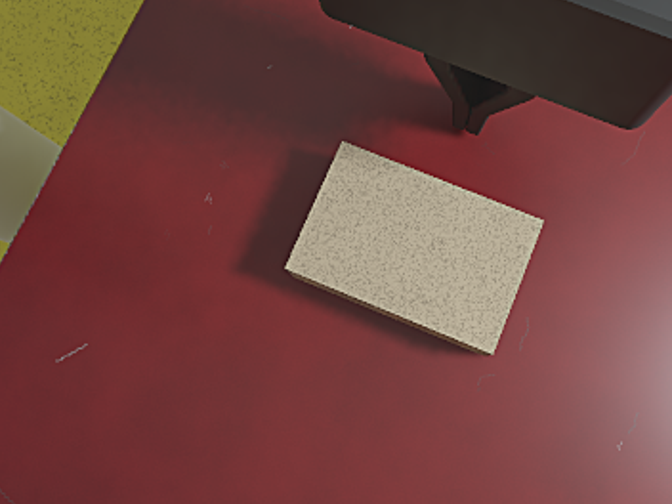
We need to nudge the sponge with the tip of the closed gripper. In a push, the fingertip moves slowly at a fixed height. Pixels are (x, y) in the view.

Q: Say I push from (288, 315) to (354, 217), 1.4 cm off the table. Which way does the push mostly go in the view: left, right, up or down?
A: up

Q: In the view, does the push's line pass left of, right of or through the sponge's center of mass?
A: Left of it

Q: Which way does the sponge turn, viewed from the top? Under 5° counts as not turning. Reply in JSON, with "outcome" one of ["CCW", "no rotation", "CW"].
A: {"outcome": "CW"}
